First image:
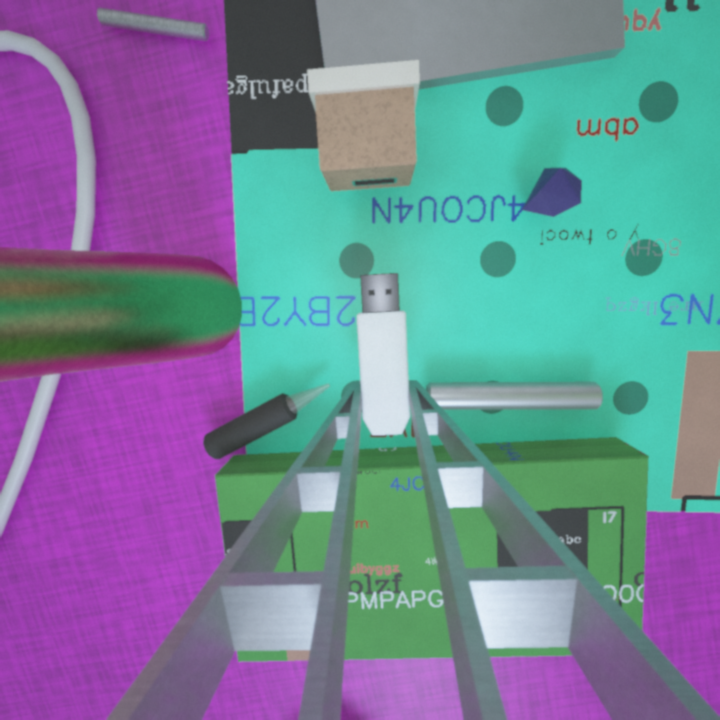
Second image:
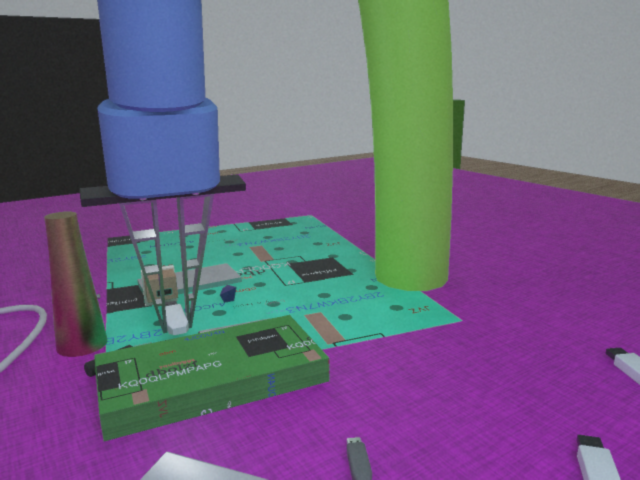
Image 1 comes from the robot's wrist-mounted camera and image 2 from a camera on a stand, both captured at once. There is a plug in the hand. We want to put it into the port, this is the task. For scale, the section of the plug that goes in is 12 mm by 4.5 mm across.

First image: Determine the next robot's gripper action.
It's lined up and straight, so slide it straight in.
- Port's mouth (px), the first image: (374,181)
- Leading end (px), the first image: (379,274)
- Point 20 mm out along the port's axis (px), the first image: (377,248)
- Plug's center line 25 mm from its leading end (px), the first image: (383,351)
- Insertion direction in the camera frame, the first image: [-0.06, -0.99, -0.14]
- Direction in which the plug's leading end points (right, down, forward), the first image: [-0.06, -0.99, -0.15]
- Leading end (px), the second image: (169,304)
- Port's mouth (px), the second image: (164,292)
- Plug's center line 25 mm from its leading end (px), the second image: (173,316)
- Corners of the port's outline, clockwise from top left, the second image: (157,291), (171,288), (171,293), (157,296)
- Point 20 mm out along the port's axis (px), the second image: (167,300)
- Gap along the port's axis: 28.0 mm
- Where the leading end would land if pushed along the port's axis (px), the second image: (164,292)
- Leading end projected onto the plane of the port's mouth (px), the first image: (374,181)
